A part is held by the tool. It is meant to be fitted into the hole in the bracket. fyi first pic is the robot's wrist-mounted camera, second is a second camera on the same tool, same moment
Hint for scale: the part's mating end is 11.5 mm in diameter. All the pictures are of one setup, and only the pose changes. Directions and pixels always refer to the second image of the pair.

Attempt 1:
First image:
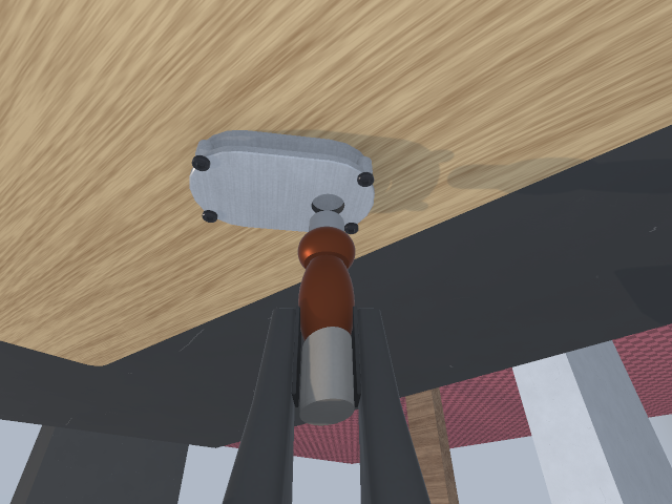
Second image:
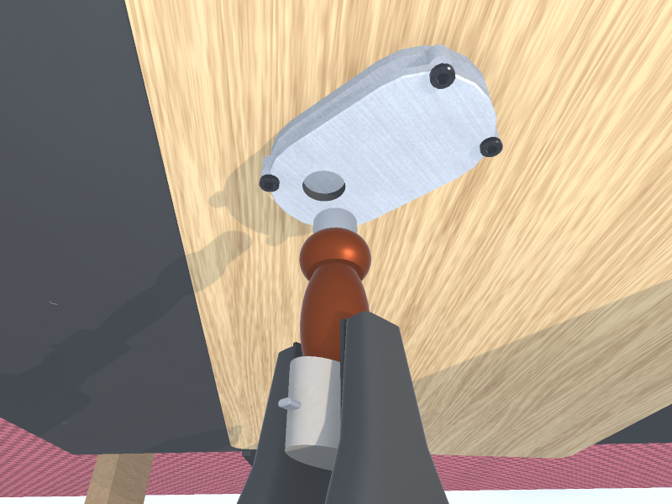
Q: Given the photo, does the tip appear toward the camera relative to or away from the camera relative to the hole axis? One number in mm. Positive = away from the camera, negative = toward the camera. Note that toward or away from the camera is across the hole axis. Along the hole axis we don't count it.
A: 2
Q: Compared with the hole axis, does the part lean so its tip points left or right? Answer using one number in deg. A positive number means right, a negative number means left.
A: 0
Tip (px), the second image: (335, 221)
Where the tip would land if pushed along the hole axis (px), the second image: (335, 192)
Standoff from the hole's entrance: 11 mm

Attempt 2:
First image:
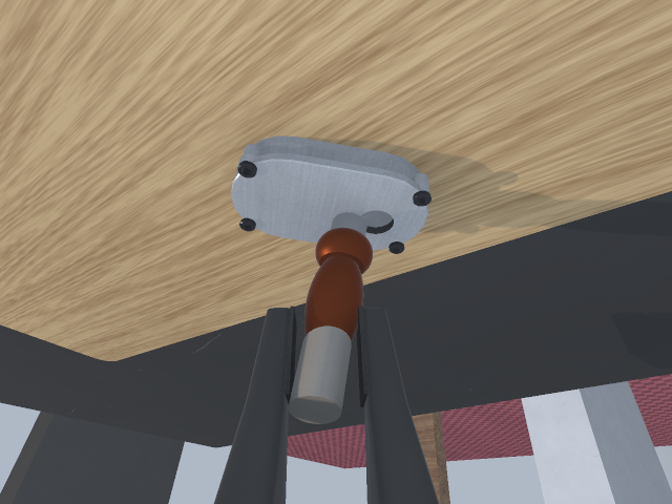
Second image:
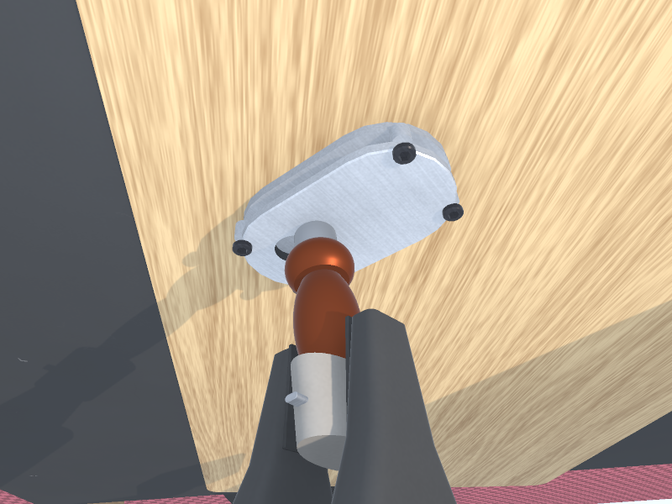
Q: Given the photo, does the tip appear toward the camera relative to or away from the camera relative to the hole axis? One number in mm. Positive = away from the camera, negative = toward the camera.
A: -7
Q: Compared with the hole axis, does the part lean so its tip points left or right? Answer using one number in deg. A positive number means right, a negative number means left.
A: -4
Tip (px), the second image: (314, 235)
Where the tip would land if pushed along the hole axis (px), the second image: (314, 233)
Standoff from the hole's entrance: 1 mm

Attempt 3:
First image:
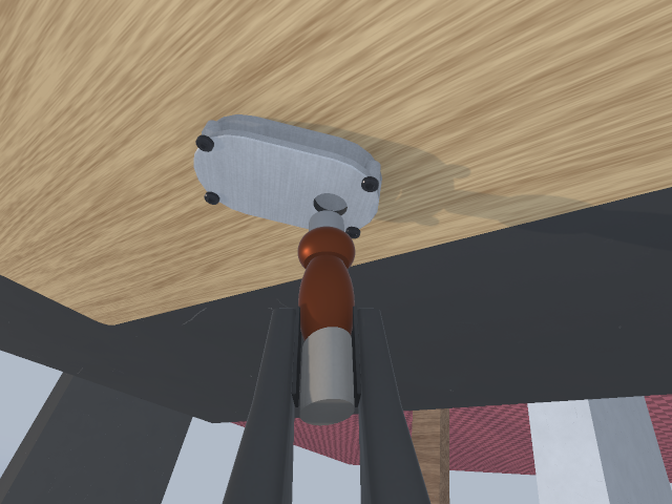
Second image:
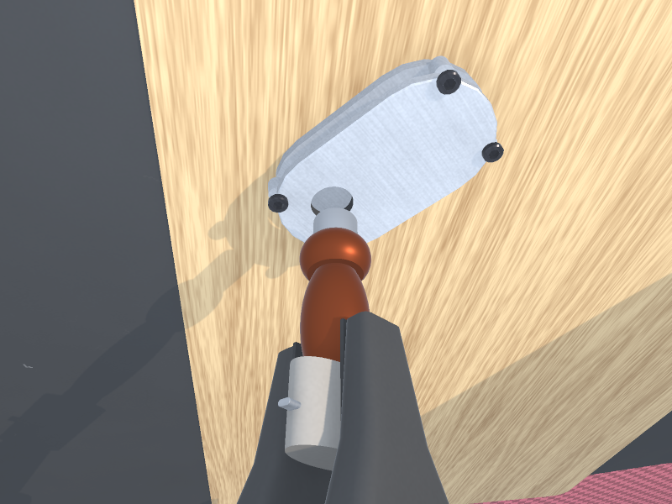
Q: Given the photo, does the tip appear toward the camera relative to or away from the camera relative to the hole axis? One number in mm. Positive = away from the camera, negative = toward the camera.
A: 0
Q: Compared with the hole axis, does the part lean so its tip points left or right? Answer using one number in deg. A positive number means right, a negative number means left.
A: 8
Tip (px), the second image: (335, 221)
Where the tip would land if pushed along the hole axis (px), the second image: (332, 204)
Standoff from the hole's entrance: 7 mm

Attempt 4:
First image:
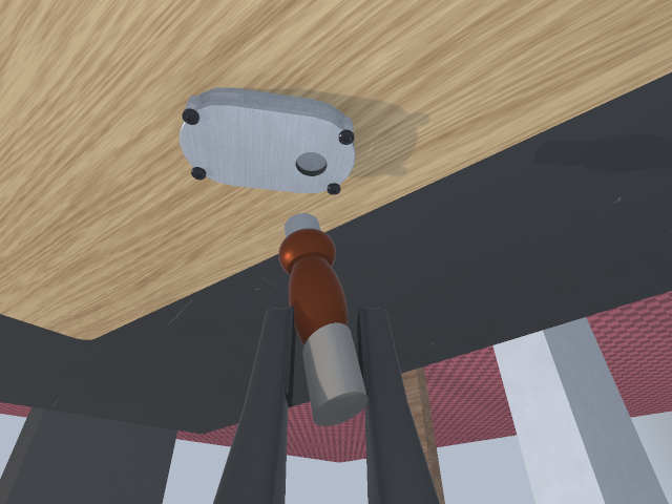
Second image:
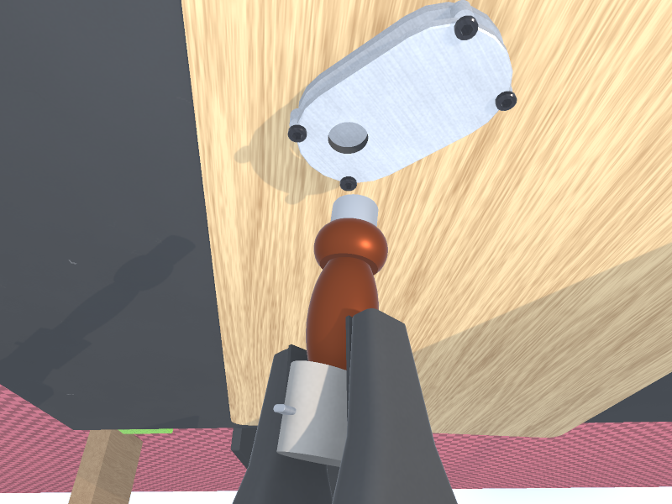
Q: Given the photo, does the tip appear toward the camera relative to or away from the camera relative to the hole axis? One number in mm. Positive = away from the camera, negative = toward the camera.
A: -2
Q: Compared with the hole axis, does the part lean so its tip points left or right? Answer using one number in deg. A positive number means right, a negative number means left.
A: 7
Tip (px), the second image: (355, 206)
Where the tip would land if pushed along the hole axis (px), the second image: (353, 132)
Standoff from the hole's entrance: 29 mm
